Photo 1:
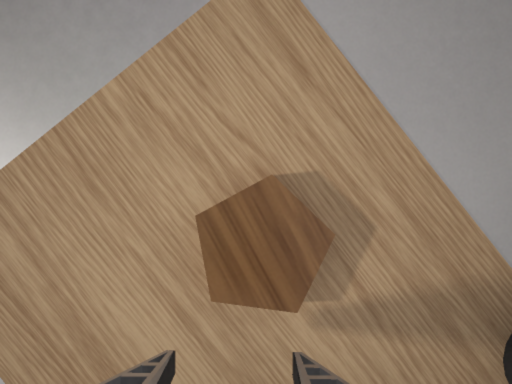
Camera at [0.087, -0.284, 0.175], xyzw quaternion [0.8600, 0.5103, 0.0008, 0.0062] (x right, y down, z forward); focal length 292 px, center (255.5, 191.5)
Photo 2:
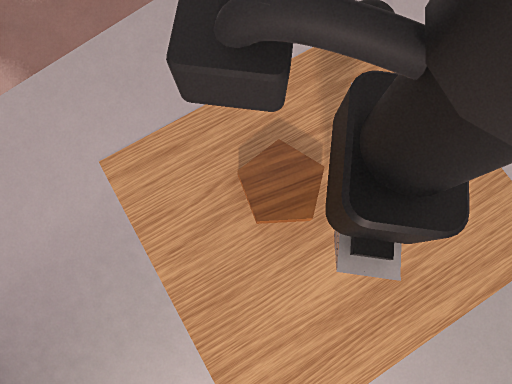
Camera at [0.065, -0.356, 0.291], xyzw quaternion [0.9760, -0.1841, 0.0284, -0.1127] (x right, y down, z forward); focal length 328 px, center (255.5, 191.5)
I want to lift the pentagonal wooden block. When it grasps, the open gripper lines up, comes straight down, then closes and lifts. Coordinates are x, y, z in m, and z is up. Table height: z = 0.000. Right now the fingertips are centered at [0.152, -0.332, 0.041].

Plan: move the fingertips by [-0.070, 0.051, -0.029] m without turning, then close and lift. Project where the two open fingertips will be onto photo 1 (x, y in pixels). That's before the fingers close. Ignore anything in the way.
[209, 178] and [306, 179]

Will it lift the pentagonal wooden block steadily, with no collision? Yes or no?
No
